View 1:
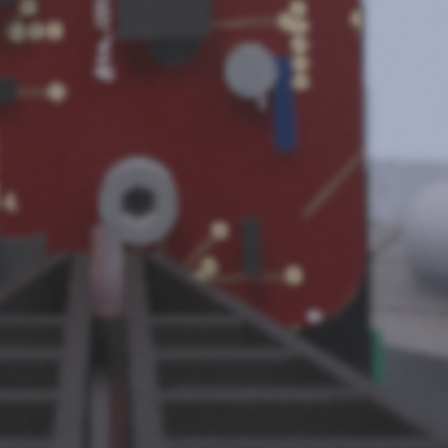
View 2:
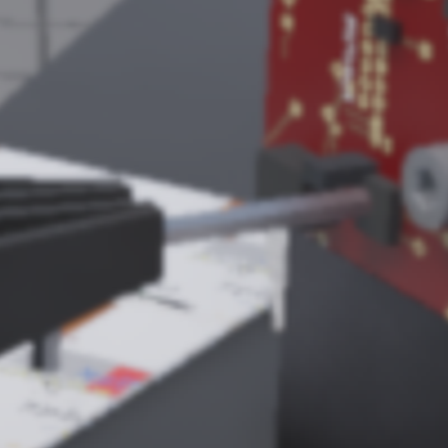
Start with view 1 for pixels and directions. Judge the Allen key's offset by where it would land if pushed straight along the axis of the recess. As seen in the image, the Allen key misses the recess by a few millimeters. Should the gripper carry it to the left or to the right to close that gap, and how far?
To the right, 3.6 mm
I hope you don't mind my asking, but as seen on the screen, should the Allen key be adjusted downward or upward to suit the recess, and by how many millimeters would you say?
Upward, 2.2 mm
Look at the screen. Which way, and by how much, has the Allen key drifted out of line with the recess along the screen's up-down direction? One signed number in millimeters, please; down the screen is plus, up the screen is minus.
+2.2 mm
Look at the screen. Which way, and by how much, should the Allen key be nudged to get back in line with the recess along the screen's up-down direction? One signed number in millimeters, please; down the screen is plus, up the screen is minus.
-2.2 mm
